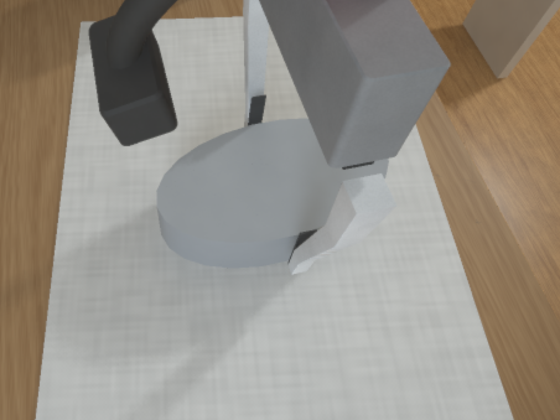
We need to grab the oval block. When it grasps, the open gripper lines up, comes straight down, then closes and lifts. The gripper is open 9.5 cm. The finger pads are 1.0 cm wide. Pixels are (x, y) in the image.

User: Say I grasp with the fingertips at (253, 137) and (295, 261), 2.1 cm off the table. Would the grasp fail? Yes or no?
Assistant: No
